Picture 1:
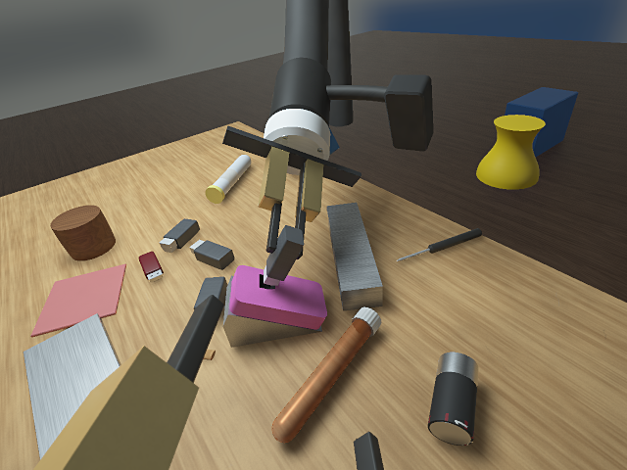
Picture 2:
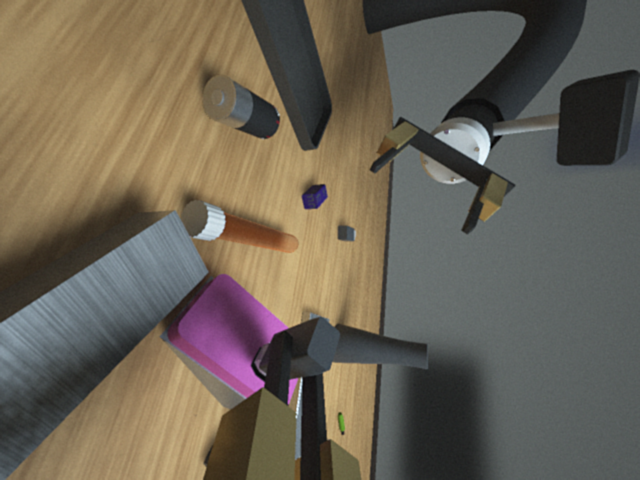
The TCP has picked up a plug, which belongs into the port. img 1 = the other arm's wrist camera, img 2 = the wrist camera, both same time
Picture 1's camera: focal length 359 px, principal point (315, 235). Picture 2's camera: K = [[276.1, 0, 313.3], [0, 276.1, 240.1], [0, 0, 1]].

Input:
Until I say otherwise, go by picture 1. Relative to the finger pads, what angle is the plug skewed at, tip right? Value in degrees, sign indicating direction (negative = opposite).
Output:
-3

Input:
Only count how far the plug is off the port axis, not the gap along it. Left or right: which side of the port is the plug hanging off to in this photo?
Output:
right

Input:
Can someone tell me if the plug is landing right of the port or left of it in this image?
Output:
It's landing right of it.

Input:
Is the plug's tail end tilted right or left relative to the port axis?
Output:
right

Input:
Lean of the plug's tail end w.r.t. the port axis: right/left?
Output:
right
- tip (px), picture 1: (270, 279)
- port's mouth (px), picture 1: (267, 282)
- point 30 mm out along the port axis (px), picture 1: (279, 255)
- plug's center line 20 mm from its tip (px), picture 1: (279, 261)
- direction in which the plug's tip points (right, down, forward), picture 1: [-0.44, 0.76, 0.48]
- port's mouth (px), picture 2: (263, 362)
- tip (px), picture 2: (266, 359)
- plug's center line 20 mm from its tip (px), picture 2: (287, 353)
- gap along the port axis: 4.5 mm
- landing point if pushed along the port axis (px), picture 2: (262, 360)
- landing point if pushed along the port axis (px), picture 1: (268, 283)
